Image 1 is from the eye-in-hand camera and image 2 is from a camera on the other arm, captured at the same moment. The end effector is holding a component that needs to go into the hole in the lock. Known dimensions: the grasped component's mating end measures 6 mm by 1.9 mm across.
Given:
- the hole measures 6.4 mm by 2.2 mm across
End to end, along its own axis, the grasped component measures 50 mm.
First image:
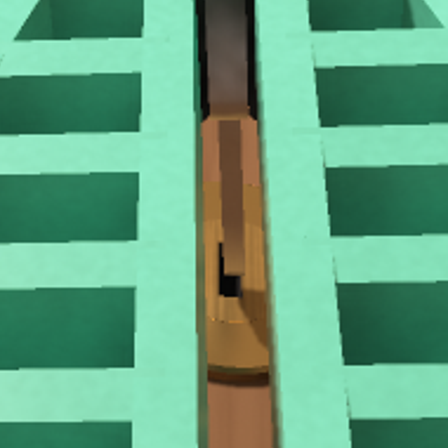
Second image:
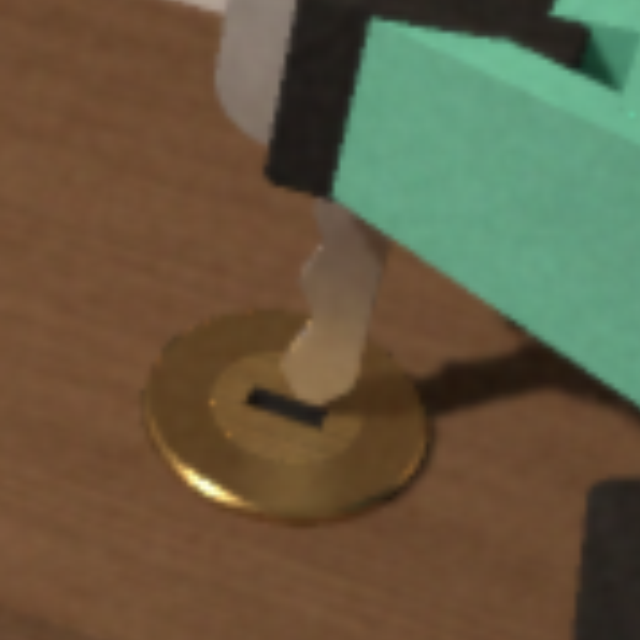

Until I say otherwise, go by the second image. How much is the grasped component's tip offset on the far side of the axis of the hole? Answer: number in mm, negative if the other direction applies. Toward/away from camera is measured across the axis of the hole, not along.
0.0
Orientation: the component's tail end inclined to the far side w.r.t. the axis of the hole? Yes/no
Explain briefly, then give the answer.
Tip at [311, 392]
20 mm back along its center line: [350, 226]
If it were straight, that would be at [362, 204]
The difference has a component of 23.2 px to the near side
At about 9.37 px/mm, that's 23.2 / 9.37 = 2.5 mm
Its tail end leans asin(2.5 / 20) = 7° that way, so its tip points to the far side
Answer: No
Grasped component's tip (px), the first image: [234, 268]
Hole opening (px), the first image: [230, 269]
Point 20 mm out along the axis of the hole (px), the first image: [254, 119]
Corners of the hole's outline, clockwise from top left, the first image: [218, 242], [241, 244], [242, 298], [218, 296]
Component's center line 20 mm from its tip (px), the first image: [229, 112]
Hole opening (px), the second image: [286, 407]
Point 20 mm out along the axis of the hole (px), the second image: [335, 221]
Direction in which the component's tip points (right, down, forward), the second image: [0.01, 0.49, 0.87]
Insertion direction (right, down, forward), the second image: [-0.04, 0.58, 0.81]
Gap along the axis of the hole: 2.2 mm
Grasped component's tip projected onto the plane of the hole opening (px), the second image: [306, 412]
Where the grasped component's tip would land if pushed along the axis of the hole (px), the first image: [232, 283]
